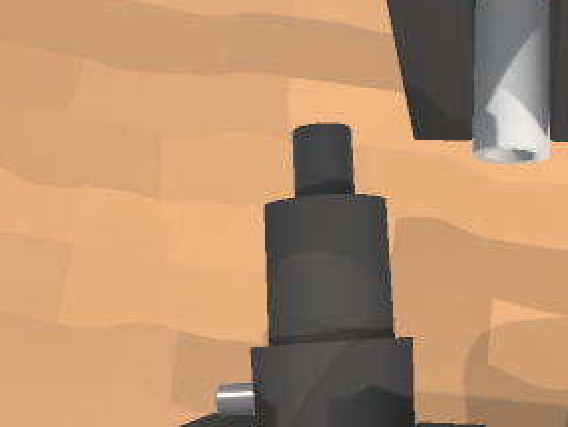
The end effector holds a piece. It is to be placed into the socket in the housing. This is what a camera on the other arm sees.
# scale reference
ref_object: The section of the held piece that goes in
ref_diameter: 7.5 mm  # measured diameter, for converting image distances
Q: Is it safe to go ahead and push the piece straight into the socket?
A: Not yet. Swing the piece's tail end 6° left and 3° to the near side, pivoting on its tip. Shift the piece 26.0 mm right and 21.2 mm to the far side. Then push it straight in.
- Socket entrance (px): x=511, y=155
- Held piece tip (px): x=321, y=128
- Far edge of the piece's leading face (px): x=323, y=134
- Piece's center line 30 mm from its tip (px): x=333, y=373
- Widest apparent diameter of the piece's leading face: 59 px
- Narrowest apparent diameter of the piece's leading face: 12 px
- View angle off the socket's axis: 77°
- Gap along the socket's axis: 2.5 mm
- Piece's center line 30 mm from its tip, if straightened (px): x=305, y=373
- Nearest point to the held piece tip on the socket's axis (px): x=511, y=171
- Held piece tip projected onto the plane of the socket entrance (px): x=322, y=109
